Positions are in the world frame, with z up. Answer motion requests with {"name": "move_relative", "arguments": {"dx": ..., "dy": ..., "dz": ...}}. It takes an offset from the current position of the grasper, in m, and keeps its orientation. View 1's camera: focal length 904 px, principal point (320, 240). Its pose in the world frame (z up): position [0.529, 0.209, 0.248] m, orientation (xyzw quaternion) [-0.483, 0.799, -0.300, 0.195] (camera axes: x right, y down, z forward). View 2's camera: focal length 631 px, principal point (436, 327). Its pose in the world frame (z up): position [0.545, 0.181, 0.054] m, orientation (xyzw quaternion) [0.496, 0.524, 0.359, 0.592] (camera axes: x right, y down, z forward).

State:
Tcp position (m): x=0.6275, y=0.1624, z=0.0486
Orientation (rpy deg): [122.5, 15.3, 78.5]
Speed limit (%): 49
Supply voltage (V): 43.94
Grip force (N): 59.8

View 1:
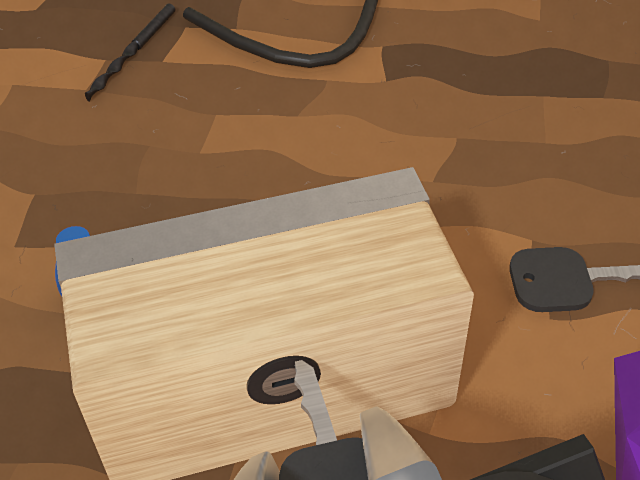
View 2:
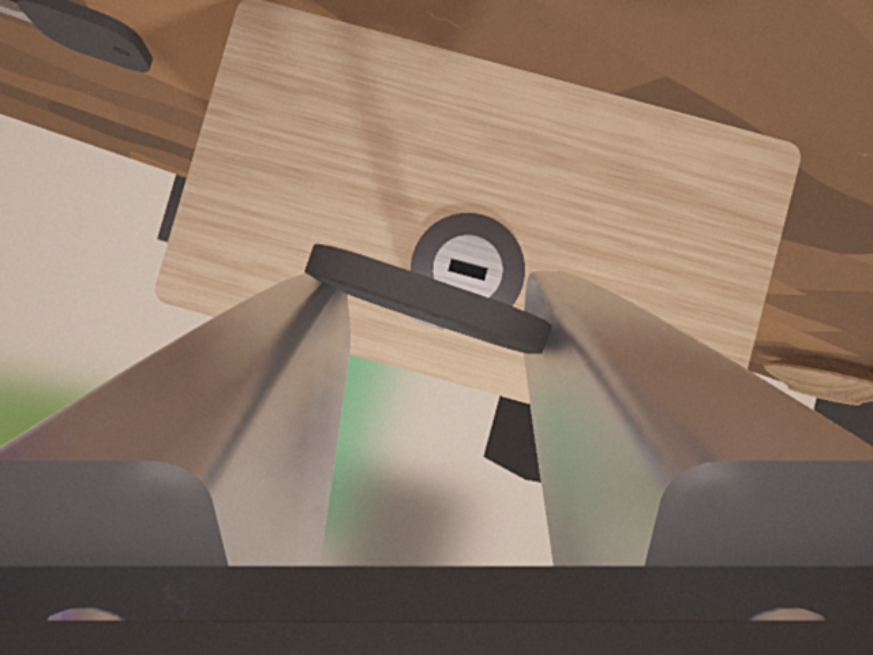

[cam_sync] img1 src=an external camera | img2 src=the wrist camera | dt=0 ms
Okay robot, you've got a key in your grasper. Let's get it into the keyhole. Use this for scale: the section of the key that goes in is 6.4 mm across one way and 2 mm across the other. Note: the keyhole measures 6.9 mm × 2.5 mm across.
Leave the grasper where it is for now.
{"name": "move_relative", "arguments": {"dx": 0.0000, "dy": 0.0000, "dz": 0.0000}}
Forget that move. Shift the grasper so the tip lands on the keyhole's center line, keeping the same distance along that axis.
{"name": "move_relative", "arguments": {"dx": 0.0008, "dy": 0.0037, "dz": -0.0108}}
